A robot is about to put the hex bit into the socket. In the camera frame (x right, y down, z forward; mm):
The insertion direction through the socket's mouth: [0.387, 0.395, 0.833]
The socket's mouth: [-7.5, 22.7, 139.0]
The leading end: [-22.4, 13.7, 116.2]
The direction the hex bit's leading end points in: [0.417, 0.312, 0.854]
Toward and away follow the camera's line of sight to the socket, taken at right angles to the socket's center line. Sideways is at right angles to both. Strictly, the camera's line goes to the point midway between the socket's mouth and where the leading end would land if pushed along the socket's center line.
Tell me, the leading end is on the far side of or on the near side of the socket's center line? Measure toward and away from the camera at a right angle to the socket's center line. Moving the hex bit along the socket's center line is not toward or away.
Far side
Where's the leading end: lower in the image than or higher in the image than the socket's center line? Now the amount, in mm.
4 mm lower
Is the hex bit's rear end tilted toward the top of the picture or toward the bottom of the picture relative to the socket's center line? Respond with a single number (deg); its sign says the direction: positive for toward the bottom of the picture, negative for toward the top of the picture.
5
